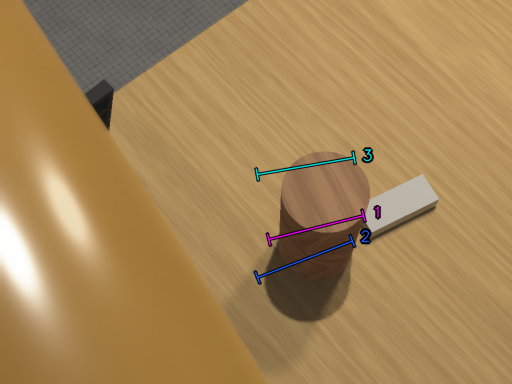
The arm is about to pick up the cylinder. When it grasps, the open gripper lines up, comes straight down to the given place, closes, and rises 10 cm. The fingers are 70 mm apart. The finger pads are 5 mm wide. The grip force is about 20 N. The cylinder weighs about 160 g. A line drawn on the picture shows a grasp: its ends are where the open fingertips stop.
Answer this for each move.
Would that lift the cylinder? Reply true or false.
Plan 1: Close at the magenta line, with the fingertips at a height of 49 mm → true
